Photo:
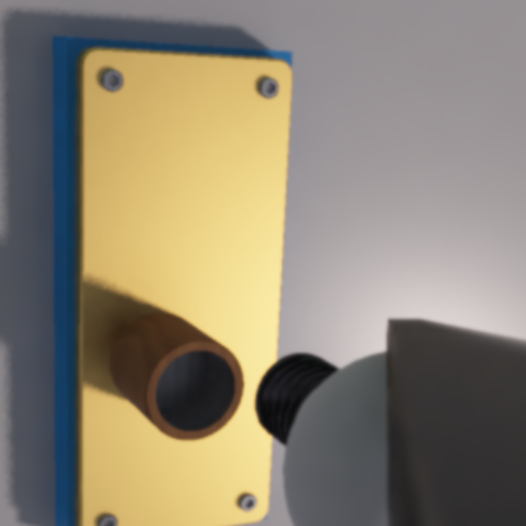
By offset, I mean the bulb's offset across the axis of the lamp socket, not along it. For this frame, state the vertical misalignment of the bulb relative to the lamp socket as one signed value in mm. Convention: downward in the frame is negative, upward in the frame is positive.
+11.3 mm

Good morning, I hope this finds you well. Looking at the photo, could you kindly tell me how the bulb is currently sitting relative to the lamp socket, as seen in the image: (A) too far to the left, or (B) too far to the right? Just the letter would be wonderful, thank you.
B

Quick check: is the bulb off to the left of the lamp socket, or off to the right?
It's off to the right.

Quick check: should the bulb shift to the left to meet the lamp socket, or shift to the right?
It should shift to the left.
